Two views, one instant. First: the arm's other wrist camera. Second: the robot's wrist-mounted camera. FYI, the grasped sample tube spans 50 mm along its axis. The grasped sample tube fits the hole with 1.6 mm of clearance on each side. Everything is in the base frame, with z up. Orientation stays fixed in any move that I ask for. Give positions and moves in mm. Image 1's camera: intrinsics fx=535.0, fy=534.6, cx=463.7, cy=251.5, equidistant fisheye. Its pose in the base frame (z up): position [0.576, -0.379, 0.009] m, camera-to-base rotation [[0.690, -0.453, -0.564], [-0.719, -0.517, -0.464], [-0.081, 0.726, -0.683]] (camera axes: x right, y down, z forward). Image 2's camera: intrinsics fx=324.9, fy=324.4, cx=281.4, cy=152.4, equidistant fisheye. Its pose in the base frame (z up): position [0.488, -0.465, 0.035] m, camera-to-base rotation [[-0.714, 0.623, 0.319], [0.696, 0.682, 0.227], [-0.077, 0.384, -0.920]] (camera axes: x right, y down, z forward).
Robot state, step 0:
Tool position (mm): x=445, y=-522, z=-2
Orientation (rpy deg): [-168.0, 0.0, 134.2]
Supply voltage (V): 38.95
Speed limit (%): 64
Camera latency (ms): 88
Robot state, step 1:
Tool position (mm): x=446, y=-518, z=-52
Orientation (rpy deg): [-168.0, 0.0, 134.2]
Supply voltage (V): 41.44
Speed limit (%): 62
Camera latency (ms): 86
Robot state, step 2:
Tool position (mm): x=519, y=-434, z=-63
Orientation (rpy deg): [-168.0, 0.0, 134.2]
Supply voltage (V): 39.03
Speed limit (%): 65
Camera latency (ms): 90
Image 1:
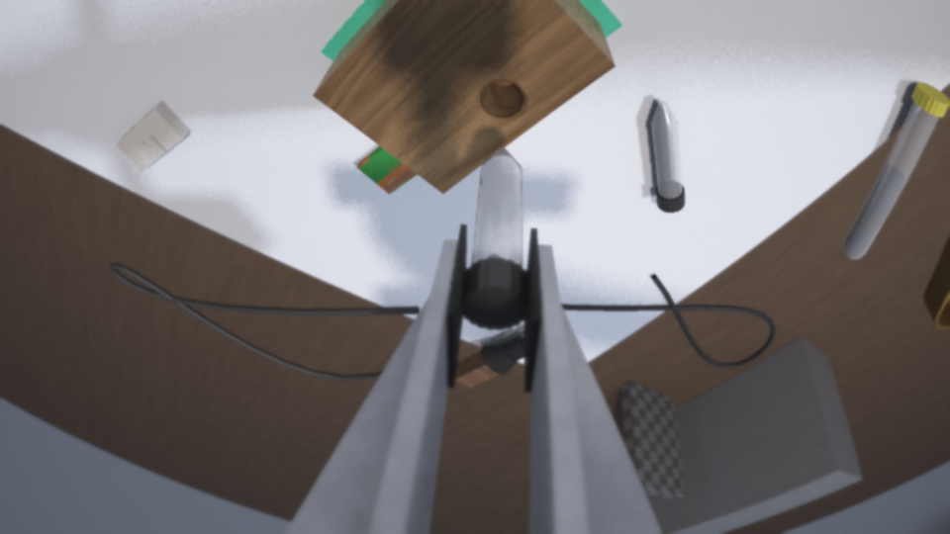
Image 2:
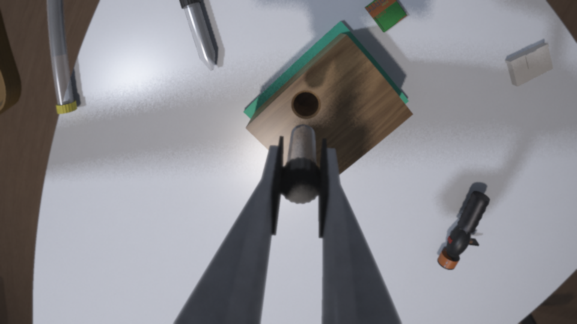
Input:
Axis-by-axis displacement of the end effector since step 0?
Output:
x=74, y=88, z=-61
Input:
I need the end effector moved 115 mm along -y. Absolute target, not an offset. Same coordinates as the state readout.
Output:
x=519, y=-549, z=-63
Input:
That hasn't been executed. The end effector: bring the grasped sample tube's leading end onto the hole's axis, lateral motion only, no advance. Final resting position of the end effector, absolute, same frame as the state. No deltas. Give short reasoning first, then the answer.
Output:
Now at x=519, y=-434, z=-63
Move by x=-3, y=-2, z=0
x: 519 - 3 = 516
y: -434 - 2 = -436
z: -63 + 0 = -63
=> x=516, y=-436, z=-63
